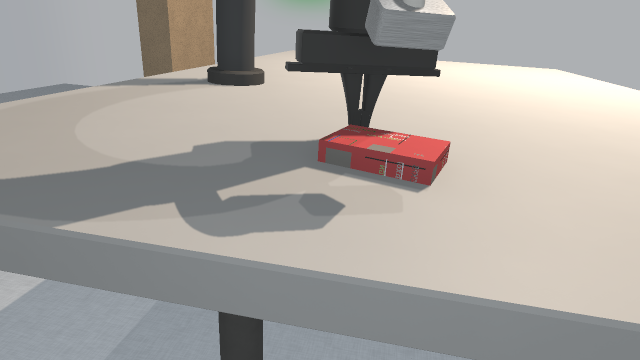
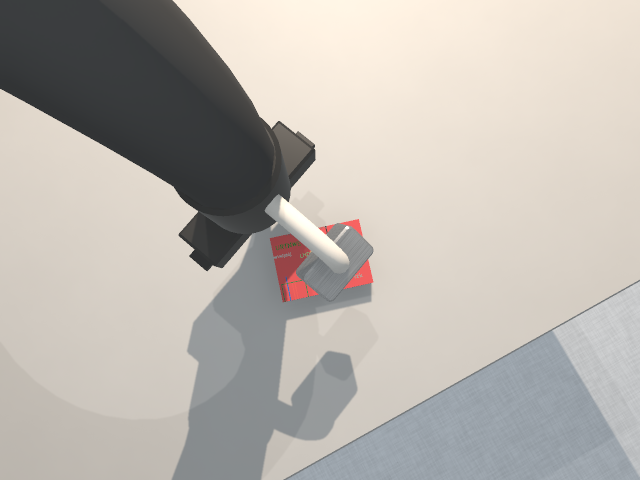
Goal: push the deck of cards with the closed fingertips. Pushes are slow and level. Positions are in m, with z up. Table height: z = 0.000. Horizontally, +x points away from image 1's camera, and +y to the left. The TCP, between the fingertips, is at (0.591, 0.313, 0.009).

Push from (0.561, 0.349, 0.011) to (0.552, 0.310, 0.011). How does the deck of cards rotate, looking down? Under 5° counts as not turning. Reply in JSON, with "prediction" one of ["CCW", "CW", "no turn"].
{"prediction": "CW"}
